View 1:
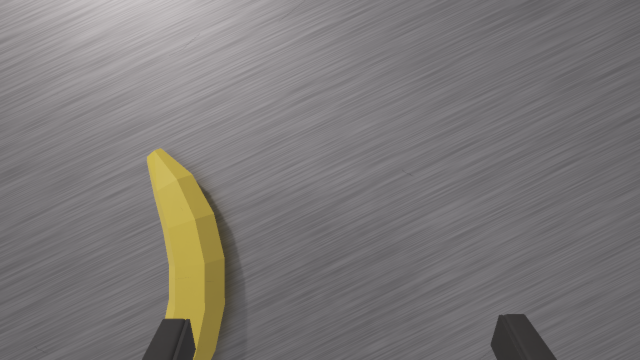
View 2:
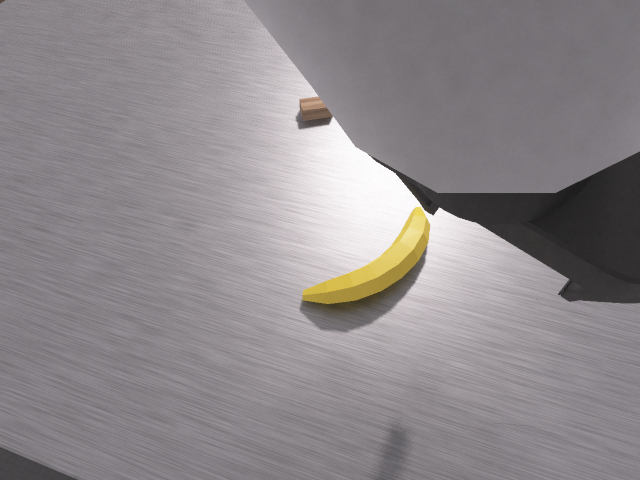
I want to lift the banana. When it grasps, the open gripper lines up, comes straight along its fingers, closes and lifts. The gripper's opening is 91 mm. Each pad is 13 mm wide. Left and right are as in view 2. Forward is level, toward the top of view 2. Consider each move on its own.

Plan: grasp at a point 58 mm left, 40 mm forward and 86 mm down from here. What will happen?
It's held firmly, and lifts cleanly.

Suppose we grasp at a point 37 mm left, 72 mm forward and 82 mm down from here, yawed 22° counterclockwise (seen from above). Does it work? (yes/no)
yes
